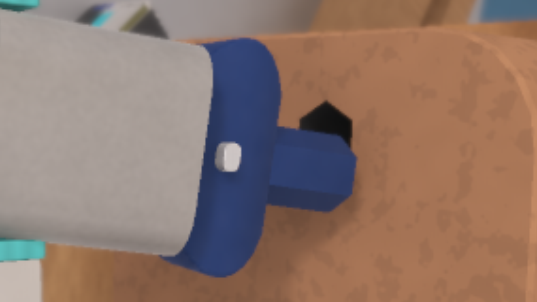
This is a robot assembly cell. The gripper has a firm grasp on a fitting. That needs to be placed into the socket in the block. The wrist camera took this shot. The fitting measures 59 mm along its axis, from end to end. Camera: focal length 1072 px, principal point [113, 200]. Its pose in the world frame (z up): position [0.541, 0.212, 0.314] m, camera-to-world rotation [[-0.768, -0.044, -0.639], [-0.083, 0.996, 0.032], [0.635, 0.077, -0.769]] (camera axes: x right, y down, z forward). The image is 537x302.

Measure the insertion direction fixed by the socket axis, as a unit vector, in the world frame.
[-1.00, -0.07, 0.00]
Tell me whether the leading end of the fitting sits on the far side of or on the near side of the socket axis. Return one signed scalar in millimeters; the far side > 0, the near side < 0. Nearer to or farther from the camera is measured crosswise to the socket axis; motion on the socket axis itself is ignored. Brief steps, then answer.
Leading end at [336, 174], socket at [324, 139]
Gap along the axis ≈ 1.9 mm
Pushed straight in, it lands at [348, 174]
Its miss has a component of 24.3 px to the near side
Scale that way ≈ 7.63 px/mm
Offset = 24.3 / 7.63 = 3.2 mm
=> -3.2
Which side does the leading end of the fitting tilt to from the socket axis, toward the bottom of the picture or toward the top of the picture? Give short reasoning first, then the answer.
Leading end at [336, 174]
30 mm back along its center line: [58, 134]
If it were straight, that would be at [109, 177]
The difference has a component of 43.6 px toward the top of the picture
At about 11.34 px/mm, that's 43.6 / 11.34 = 3.8 mm
Its back end leans asin(3.8 / 30) = 7° that way, so its leading end points toward the bottom of the picture
=> down
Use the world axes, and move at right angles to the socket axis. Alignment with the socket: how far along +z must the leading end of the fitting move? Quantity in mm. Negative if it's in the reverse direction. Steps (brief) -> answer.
Move toward the bottom of the picture ≈ -3.7 mm, along [-0.07, 1.00, 0.04]
Move to the far side ≈ 3.2 mm, along [0.00, 0.04, -1.00]
z: -3.7 × 0.04 + 3.2 × -1.0 = -3.3 mm
=> -3.3
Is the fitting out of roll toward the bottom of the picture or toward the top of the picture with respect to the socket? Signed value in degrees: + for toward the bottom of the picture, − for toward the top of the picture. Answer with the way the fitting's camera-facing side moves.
+1
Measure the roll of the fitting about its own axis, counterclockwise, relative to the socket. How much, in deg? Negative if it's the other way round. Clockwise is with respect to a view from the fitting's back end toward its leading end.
-1
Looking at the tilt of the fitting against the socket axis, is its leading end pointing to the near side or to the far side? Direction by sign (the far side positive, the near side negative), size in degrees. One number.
-19
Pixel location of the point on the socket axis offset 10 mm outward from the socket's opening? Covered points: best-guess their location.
[259, 138]
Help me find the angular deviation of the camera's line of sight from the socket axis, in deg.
39
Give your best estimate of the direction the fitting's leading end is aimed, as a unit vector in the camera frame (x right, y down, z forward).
[0.93, 0.12, 0.35]
